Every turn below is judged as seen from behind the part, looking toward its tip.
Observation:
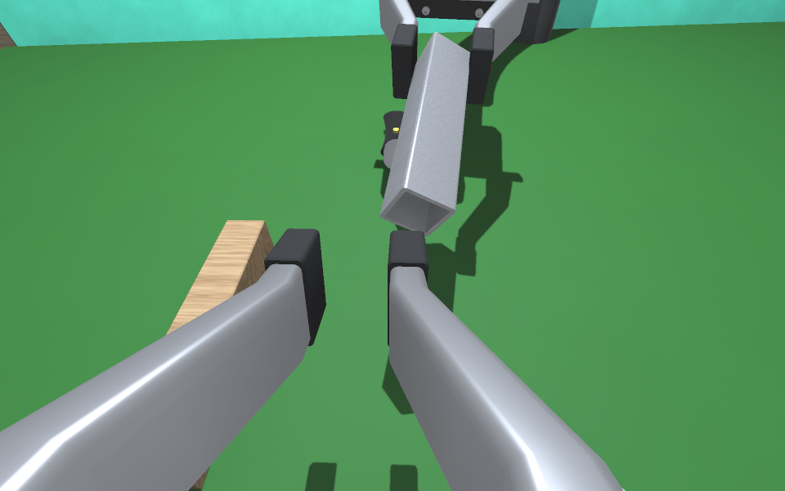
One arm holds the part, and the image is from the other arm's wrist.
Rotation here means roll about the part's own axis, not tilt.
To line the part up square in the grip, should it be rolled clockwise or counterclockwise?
clockwise

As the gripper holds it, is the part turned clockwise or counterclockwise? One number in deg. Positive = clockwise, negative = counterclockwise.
-28
